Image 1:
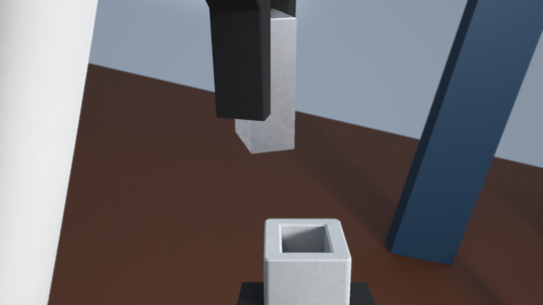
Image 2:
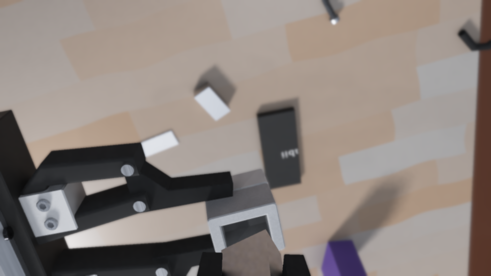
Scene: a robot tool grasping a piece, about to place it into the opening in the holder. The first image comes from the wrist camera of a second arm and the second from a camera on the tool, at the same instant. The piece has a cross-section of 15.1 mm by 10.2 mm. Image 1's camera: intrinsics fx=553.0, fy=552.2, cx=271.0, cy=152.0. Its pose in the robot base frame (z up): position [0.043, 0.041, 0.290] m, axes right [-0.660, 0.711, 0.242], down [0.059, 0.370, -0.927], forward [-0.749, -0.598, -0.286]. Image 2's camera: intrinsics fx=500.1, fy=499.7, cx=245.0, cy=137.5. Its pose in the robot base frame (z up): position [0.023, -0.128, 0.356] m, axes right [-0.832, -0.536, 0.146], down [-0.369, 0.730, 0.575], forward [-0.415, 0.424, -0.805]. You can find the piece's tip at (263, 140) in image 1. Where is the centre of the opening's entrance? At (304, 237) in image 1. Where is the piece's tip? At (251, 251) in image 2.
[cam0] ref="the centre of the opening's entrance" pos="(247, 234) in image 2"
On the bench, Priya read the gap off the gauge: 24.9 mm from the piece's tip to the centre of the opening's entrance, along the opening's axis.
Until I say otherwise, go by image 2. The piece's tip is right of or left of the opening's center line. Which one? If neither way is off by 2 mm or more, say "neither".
neither
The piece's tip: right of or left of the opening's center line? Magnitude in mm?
0.1 mm left
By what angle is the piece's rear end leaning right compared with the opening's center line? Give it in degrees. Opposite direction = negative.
-6.5
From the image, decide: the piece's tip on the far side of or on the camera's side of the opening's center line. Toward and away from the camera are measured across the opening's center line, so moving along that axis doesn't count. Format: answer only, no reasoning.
Camera's side
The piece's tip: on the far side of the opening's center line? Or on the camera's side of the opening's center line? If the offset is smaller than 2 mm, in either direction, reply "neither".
Camera's side
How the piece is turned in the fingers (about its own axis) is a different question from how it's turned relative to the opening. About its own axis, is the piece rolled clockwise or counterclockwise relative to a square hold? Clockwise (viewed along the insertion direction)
Counterclockwise
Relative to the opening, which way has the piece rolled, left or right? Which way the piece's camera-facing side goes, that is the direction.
Left
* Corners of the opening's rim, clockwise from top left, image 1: (280, 224), (325, 224), (331, 251), (282, 251)
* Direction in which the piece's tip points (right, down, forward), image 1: [0.00, 0.93, 0.37]
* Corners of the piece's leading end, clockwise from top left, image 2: (221, 249), (265, 228), (281, 253), (237, 273)
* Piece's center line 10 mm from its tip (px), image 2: (252, 272)
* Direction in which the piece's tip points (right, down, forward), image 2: [-0.02, -0.39, 0.92]
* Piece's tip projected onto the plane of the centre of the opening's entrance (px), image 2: (241, 210)
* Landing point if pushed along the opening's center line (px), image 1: (264, 237)
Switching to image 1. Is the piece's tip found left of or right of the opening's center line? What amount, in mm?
10.1 mm left
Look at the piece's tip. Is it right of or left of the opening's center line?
Left
